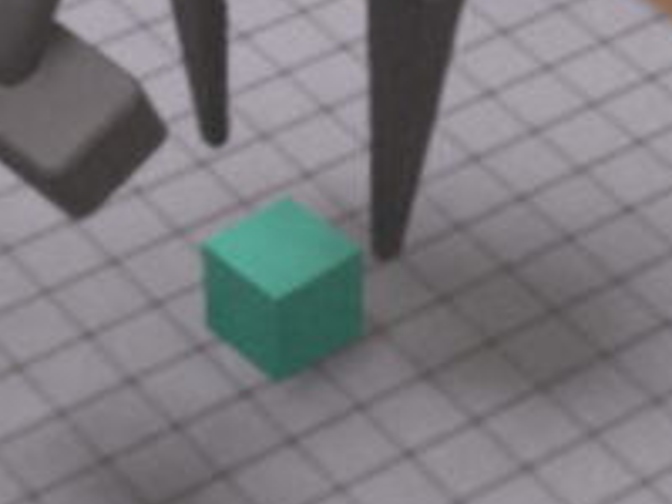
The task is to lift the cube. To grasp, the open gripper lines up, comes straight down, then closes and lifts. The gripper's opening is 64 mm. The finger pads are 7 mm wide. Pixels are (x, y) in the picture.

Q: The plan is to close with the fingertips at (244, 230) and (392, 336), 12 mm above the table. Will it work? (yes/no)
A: yes
